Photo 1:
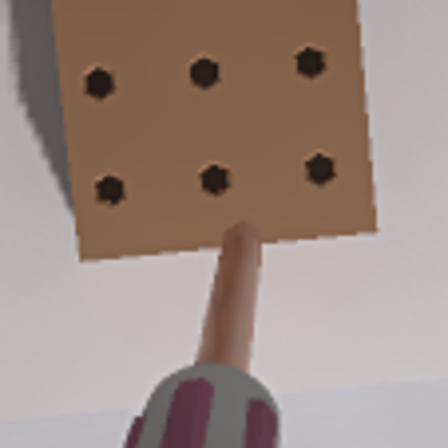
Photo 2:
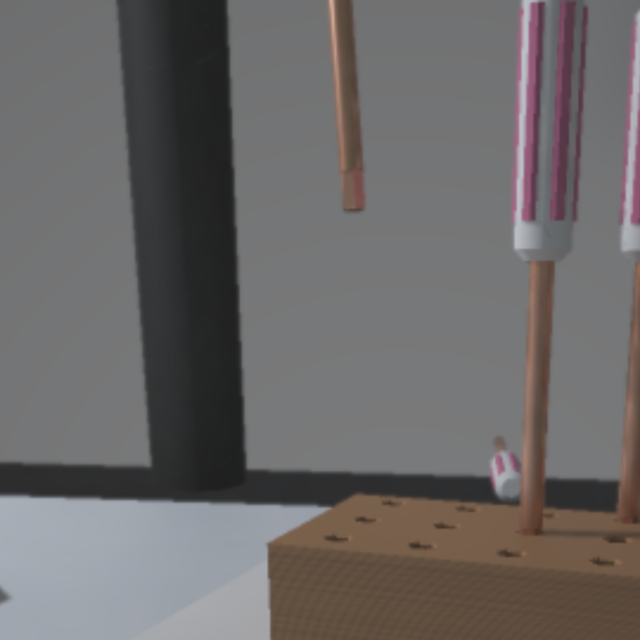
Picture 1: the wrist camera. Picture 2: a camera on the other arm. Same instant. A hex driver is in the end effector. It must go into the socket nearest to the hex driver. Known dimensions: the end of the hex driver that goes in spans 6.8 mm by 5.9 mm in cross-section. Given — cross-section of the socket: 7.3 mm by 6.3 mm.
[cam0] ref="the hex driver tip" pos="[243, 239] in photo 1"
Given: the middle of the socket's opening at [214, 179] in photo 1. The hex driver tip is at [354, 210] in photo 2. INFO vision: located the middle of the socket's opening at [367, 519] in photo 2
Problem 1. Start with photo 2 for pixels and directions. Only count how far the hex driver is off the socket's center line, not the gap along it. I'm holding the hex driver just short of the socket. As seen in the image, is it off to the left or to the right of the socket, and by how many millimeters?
To the left, 3.2 mm
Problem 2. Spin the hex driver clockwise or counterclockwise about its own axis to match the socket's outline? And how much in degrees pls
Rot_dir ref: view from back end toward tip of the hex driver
Hard to tell from this view: probably between 1° clockwise and 31° counterclockwise. I'd look again from closer, or from another side.
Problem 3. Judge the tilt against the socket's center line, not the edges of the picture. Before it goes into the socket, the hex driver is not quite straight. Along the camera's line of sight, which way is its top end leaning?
Away from the camera
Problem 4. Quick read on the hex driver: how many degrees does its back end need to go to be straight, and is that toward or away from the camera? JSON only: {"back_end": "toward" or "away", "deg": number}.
{"back_end": "toward", "deg": 9}
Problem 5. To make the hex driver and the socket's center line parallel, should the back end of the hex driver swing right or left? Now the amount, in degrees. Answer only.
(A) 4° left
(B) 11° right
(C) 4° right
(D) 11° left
C
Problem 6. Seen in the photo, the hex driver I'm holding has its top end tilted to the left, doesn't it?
Yes
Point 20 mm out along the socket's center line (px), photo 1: [219, 186]
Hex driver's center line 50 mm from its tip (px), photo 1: [228, 329]
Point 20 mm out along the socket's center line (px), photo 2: [367, 454]
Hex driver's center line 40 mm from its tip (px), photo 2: [343, 56]
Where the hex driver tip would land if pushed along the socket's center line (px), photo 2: [357, 518]
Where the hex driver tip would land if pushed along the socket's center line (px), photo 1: [216, 193]
